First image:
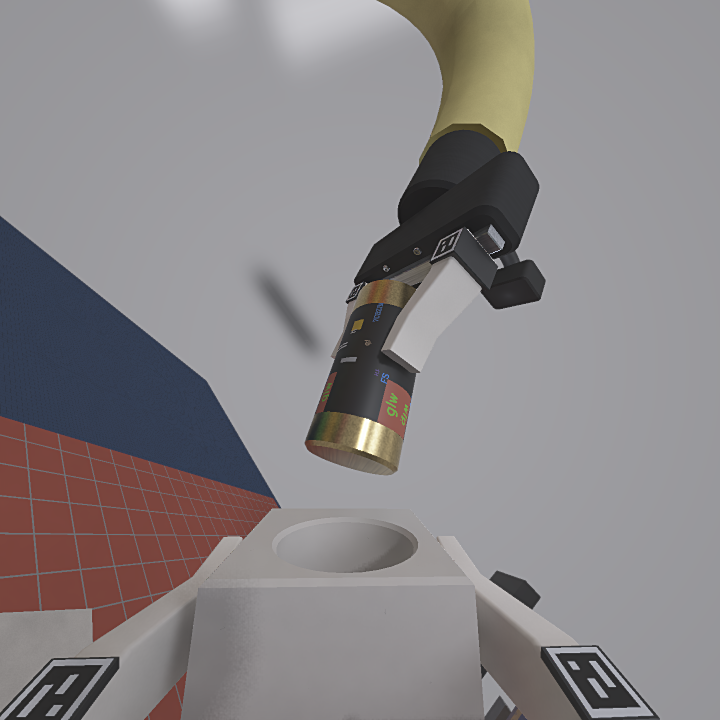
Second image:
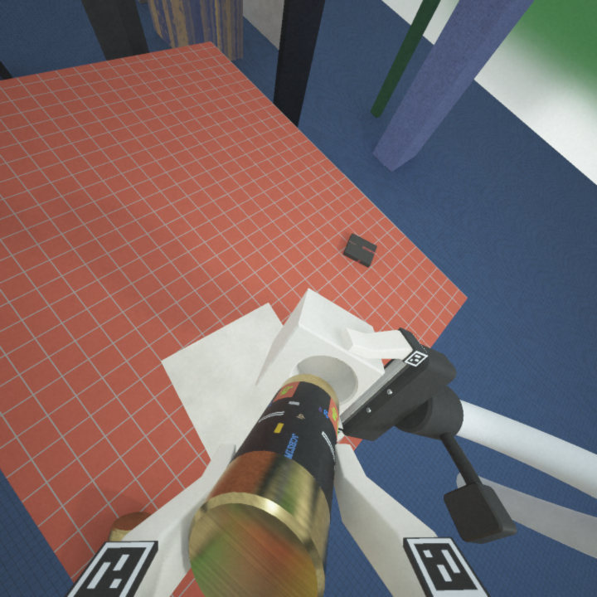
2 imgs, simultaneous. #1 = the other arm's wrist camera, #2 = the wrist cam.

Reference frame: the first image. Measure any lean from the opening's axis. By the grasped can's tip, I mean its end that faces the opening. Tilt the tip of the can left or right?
Right
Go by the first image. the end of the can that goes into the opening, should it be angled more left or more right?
right
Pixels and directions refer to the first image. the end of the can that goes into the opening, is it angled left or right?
left
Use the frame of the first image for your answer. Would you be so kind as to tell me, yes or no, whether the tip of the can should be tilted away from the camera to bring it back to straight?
Yes
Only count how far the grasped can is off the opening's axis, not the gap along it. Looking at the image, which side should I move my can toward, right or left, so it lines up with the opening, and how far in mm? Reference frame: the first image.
Left, 1 mm
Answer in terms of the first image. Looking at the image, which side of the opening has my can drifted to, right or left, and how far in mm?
Right, 1 mm
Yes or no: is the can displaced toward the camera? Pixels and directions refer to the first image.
No
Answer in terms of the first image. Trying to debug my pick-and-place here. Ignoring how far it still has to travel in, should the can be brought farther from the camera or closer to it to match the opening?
Closer
